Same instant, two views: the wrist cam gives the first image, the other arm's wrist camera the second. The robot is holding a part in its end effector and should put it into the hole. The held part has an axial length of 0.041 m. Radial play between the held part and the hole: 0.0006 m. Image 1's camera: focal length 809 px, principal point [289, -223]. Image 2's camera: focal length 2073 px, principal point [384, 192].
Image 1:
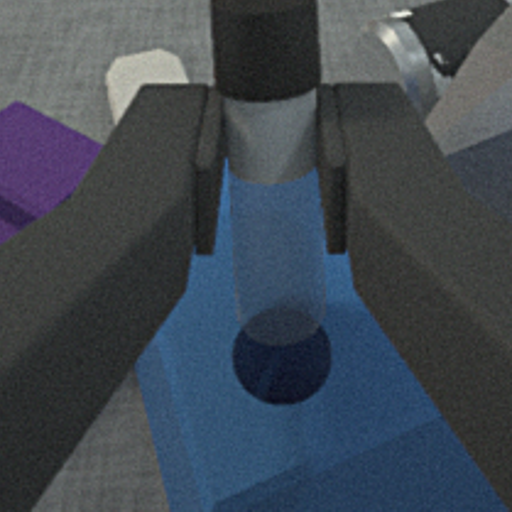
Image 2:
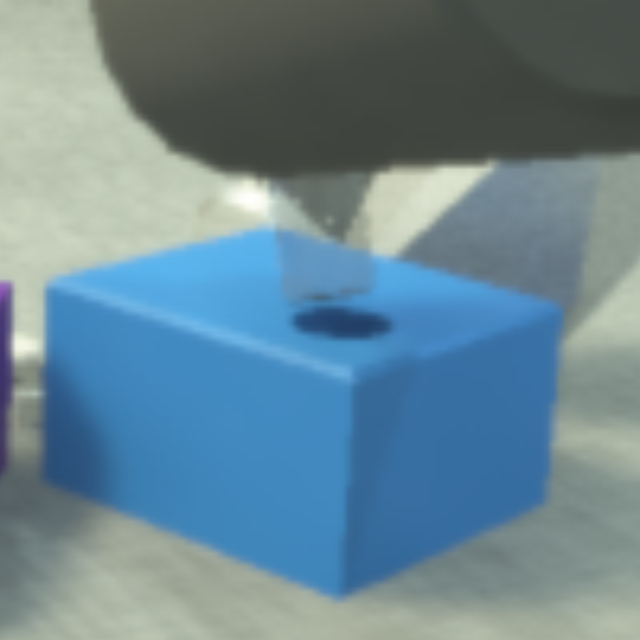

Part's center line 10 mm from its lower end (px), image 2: [319, 215]
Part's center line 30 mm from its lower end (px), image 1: [268, 82]
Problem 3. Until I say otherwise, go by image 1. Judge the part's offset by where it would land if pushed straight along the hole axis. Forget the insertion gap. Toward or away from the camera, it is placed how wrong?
Too far away from the camera
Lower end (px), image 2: [330, 296]
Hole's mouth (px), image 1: [282, 353]
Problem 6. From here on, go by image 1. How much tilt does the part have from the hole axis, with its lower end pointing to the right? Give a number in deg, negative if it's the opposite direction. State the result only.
+4
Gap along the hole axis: 3 mm
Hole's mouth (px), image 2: [341, 323]
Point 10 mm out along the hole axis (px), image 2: [346, 243]
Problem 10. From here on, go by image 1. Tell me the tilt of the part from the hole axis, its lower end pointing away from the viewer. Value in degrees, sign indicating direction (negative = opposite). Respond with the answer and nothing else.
-16
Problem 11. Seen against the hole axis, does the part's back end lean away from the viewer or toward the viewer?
Away
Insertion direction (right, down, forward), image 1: [-0.01, 0.96, 0.29]
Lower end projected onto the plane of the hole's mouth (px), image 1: [281, 331]
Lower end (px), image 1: [282, 316]
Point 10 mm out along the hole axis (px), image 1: [282, 291]
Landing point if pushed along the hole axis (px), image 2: [329, 316]
